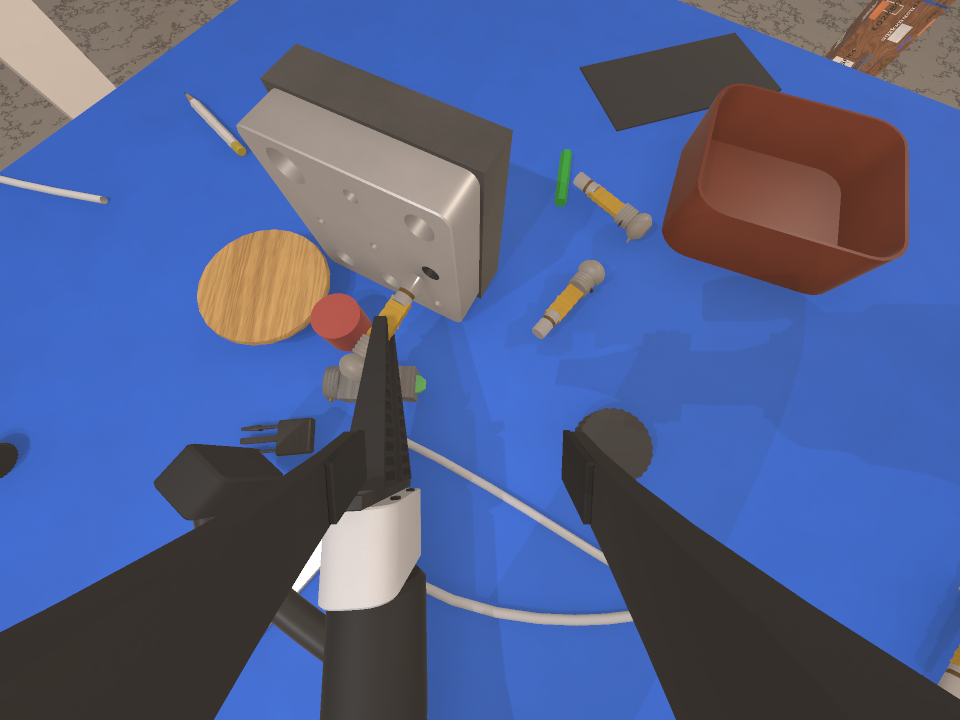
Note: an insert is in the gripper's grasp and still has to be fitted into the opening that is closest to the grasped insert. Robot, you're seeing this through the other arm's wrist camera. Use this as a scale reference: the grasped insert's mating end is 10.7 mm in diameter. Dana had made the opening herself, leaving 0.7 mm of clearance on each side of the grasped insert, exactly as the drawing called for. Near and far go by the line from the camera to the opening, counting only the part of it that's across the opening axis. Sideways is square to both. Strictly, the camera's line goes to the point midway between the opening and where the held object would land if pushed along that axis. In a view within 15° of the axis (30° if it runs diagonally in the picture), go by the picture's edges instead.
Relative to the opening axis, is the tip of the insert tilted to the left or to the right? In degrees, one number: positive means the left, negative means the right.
0
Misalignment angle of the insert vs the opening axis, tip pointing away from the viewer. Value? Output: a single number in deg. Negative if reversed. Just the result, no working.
-4
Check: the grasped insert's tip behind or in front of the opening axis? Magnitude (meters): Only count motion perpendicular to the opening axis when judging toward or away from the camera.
0.0114 m behind
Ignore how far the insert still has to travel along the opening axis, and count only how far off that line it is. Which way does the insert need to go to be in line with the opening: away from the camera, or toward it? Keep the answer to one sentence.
It needs to go toward the camera.
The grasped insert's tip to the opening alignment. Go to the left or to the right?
Right
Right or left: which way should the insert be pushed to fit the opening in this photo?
It should be pushed to the right.
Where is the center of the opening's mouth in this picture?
(430, 273)
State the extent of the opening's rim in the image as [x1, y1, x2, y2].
[421, 266, 439, 280]
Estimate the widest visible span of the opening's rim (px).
21
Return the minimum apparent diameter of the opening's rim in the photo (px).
8
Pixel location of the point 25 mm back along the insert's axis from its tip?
(395, 311)
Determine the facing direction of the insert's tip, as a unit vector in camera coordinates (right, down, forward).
[0.49, -0.85, 0.20]
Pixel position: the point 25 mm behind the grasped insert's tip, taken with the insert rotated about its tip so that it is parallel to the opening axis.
(395, 310)
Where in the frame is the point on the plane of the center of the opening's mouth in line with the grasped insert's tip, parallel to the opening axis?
(419, 274)
